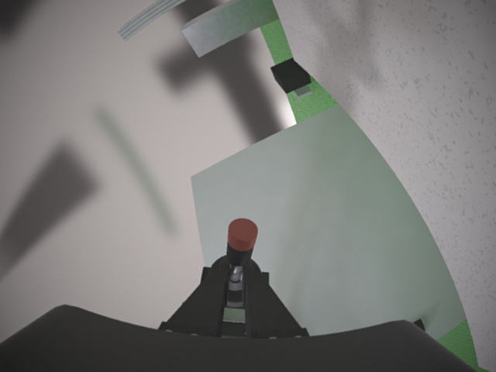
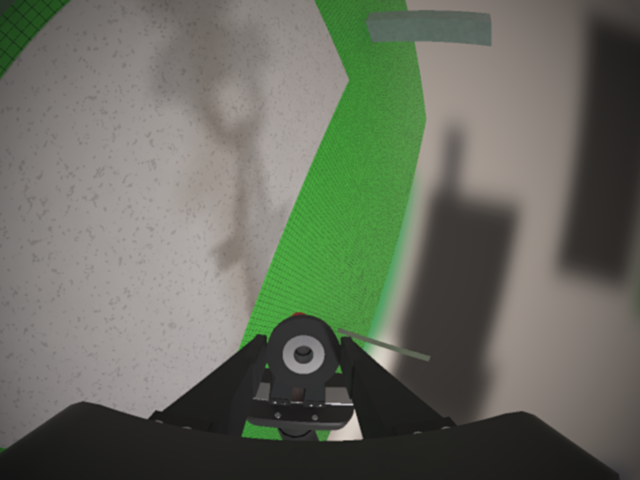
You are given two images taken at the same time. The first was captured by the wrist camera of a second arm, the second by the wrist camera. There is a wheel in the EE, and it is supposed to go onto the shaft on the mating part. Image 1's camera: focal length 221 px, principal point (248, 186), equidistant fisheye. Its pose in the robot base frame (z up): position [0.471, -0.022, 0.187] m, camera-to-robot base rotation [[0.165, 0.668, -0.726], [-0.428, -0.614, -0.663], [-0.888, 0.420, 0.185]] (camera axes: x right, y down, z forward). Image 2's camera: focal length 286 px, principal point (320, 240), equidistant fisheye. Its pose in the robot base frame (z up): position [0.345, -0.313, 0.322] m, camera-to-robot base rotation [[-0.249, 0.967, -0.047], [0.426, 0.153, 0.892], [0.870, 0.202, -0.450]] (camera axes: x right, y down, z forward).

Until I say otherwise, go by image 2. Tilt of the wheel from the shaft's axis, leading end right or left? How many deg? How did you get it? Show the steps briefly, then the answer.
Leading end at (302, 347)
10 mm back along its center line: (303, 353)
If it were straight, that would be at (303, 353)
The difference has a component of 0.4 px left
At about 1.79 px/mm, that's 0.4 / 1.79 = 0.2 mm
Its back end leans asin(0.2 / 10) = 1° that way, so its leading end points right
So: 1° right
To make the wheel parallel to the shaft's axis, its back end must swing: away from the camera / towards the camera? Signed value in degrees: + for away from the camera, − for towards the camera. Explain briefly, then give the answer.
If it were straight, the wheel would be seen about 21° from end-on
It's seen about 17° from end-on
Its back end leans 21 - 17 = 4° towards the camera, so its leading end points away from the camera
So: 4
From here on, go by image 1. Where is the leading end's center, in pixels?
(235, 276)
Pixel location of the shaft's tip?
(235, 276)
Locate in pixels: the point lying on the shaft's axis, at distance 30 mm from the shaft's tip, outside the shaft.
(232, 290)
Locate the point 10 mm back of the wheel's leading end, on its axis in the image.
(234, 281)
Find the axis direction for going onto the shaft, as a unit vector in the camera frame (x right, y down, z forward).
[0.12, -0.74, -0.66]
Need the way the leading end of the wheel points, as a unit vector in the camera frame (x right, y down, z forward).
[0.09, -0.71, -0.70]
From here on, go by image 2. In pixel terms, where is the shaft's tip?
(303, 347)
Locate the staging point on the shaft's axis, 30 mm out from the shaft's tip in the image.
(306, 367)
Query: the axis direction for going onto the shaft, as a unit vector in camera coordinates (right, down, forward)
[-0.11, 0.02, 0.99]
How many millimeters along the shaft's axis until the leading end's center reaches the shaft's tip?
1.4 mm
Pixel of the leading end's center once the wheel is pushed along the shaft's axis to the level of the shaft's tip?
(302, 347)
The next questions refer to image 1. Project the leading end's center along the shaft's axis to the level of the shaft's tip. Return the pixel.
(235, 276)
